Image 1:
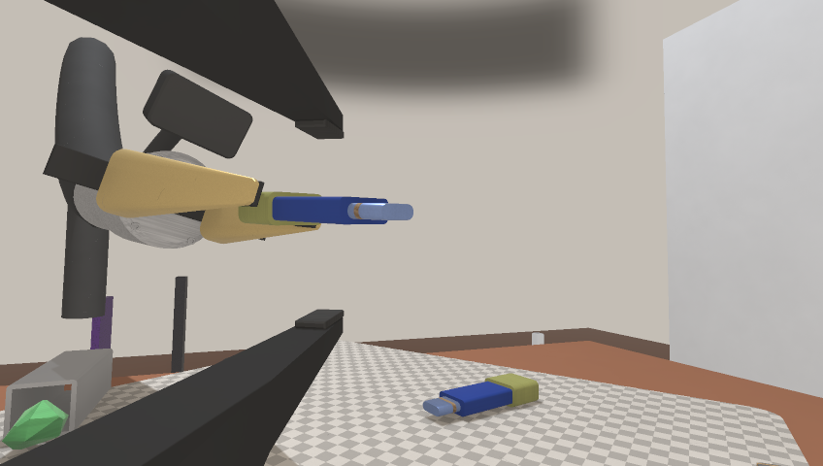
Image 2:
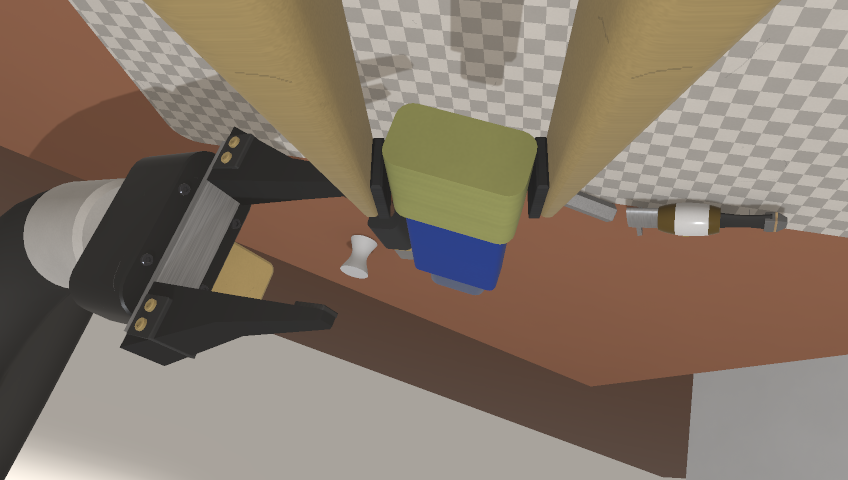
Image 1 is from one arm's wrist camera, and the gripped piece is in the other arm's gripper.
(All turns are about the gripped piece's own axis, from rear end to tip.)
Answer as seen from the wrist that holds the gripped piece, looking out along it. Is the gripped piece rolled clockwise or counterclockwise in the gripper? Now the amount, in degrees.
17.3 deg clockwise
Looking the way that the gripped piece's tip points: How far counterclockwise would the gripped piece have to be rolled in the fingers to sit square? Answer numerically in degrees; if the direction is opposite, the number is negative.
+17.3
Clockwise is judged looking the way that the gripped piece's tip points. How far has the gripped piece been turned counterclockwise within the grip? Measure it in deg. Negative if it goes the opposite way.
-17.3
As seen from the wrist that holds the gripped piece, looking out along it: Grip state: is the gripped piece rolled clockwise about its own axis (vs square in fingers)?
yes
